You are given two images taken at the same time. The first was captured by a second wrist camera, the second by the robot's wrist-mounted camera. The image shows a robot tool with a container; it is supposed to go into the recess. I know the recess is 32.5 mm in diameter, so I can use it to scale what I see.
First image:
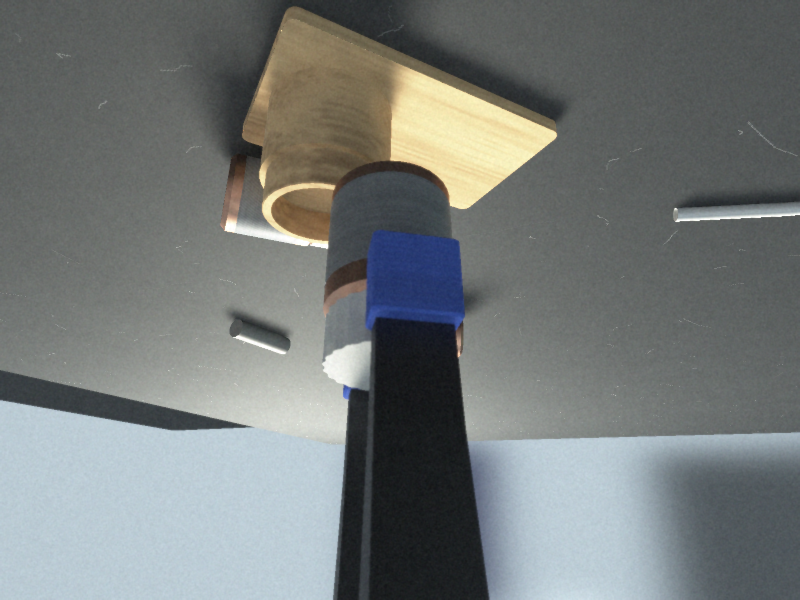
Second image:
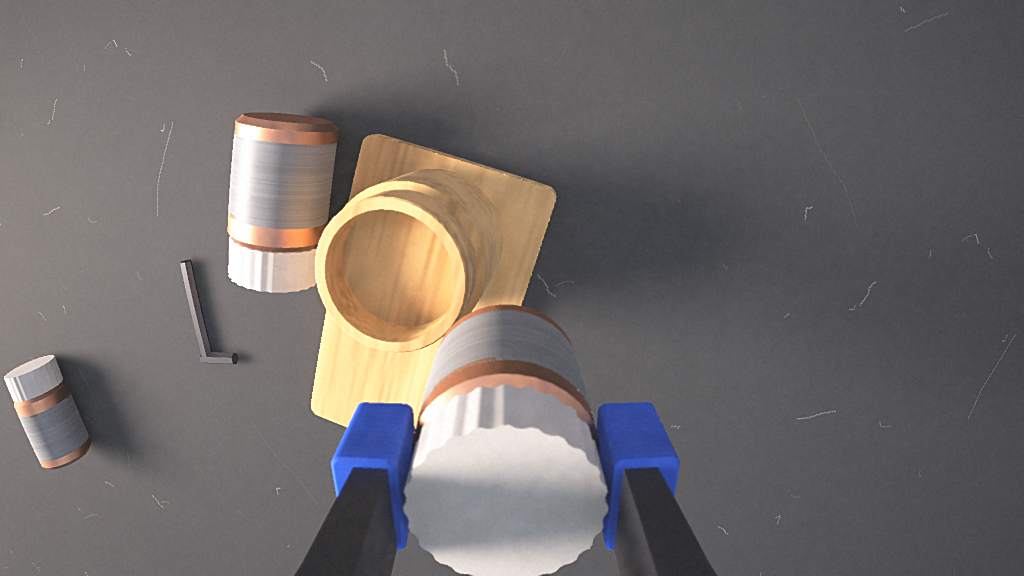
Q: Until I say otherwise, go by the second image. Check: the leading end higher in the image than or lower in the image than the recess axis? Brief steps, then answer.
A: Leading end at [505, 368], recess at [387, 278]
Gap along the axis ≈ 8.7 mm
Pushed straight in, it lands at [511, 352]
Its miss has a component of 67.9 px toward the bottom of the picture
Scale that way ≈ 4.06 px/mm
Offset = 67.9 / 4.06 = 16.7 mm
Answer: Lower
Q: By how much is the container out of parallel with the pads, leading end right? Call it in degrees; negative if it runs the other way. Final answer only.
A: 0
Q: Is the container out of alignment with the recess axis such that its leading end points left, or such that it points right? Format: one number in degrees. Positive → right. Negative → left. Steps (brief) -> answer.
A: Leading end at [505, 368]
30 mm back along its center line: [505, 442]
If it were straight, that would be at [479, 442]
The difference has a component of 25.7 px right
At about 5.78 px/mm, that's 25.7 / 5.78 = 4.4 mm
Its back end leans asin(4.4 / 30) = 8° that way, so its leading end points left
Answer: -8
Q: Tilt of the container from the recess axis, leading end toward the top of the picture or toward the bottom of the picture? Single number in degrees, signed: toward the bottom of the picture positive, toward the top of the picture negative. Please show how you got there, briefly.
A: Leading end at [505, 368]
30 mm back along its center line: [505, 442]
If it were straight, that would be at [479, 442]
The difference has a component of 1.4 px toward the top of the picture
At about 4.84 px/mm, that's 1.4 / 4.84 = 0.3 mm
Its back end leans asin(0.3 / 30) = 1° that way, so its leading end points toward the bottom of the picture
Answer: 1
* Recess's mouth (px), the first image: [323, 216]
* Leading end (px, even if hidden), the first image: [390, 197]
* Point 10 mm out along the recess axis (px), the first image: [320, 245]
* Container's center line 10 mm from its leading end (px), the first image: [390, 227]
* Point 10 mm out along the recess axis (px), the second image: [371, 291]
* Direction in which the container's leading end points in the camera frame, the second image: [0.00, -0.28, 0.96]
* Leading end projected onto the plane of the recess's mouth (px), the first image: [391, 170]
